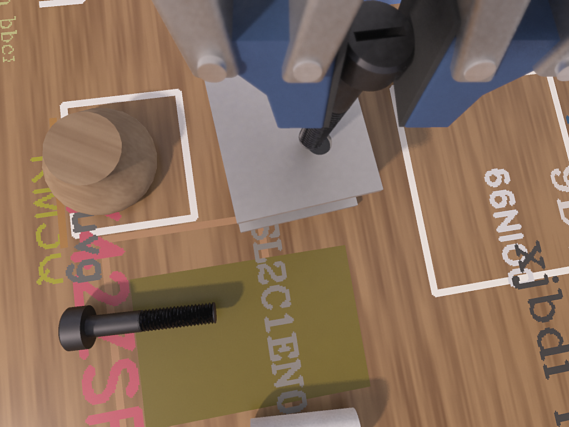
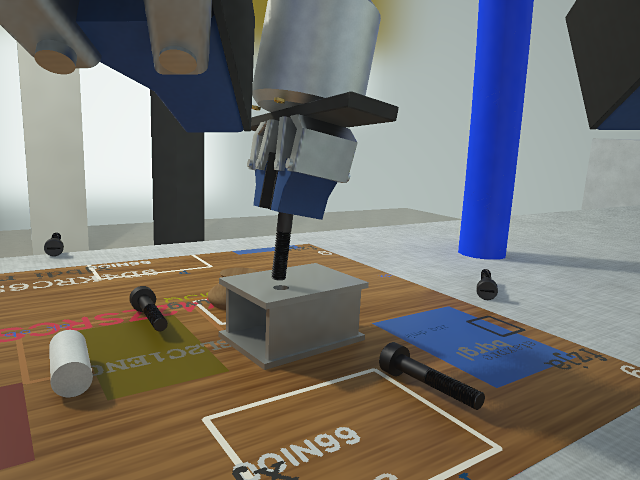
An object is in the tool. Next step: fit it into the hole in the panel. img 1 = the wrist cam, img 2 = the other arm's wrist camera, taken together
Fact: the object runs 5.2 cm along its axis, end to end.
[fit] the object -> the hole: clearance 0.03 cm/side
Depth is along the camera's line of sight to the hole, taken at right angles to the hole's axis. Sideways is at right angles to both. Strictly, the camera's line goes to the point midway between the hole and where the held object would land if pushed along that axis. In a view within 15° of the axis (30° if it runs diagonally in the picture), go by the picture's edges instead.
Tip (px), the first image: (310, 138)
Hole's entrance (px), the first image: (319, 142)
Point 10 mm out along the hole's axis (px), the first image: (324, 131)
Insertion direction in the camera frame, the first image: [-0.08, 0.14, 0.99]
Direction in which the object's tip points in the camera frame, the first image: [-0.18, 0.18, 0.97]
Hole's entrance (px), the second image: (280, 287)
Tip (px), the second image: (278, 277)
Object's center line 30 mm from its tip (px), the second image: (284, 223)
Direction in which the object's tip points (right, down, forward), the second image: [-0.13, 0.95, 0.28]
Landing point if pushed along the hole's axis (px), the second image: (278, 285)
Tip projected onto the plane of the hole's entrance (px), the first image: (308, 142)

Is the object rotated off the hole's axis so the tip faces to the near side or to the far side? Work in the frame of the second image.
Far side

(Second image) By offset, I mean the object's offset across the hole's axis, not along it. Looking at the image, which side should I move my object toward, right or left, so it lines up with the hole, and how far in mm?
Right, 1.5 mm

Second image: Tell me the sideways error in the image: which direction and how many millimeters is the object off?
Left, 1.5 mm

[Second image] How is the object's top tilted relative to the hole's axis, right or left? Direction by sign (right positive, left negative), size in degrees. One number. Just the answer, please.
+5

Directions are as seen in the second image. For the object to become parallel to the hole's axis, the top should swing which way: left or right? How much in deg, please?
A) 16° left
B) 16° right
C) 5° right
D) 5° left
D

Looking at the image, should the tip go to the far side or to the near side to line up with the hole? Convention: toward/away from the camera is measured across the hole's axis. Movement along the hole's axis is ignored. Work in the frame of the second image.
Near side
